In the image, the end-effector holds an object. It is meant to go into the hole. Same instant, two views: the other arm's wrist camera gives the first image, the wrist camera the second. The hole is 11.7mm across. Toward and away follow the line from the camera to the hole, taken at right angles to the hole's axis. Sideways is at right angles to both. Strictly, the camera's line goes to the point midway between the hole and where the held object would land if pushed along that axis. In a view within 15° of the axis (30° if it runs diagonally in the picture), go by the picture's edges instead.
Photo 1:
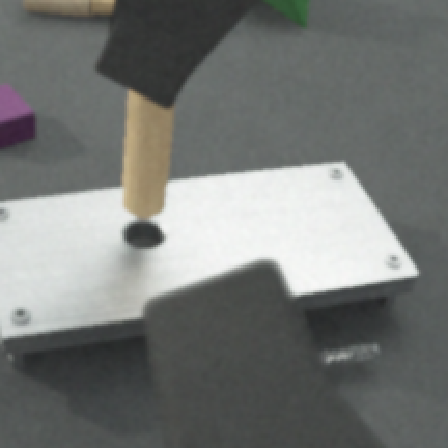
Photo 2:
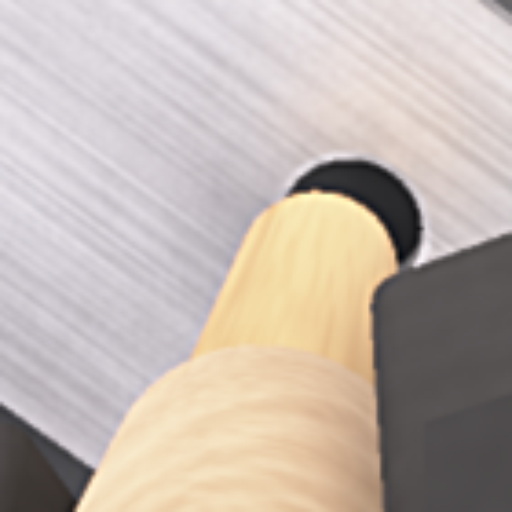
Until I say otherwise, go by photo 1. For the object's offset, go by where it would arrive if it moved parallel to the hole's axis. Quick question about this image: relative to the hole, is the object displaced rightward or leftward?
It's displaced leftward.
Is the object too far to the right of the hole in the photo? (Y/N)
N
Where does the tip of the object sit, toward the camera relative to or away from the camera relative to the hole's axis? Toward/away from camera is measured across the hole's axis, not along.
Toward
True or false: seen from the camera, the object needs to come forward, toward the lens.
False
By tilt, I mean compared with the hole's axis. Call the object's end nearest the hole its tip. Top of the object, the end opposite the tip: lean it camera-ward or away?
Camera-ward
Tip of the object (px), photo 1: [143, 208]
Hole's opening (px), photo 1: [144, 233]
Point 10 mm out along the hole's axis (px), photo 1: [146, 204]
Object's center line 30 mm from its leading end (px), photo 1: [151, 107]
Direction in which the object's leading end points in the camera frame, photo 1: [0.00, 0.76, 0.65]
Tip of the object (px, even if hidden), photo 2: [318, 266]
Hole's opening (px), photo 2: [349, 232]
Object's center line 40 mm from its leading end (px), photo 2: [269, 479]
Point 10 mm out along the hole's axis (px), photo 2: [333, 268]
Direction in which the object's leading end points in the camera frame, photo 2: [0.05, -0.22, 0.97]
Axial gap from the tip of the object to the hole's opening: 9.4 mm
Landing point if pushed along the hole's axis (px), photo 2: [334, 232]
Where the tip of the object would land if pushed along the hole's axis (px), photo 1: [141, 235]
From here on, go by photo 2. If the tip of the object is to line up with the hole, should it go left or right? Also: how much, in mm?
Right, 1.1 mm
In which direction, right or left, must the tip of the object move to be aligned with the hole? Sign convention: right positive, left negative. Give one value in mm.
1.1
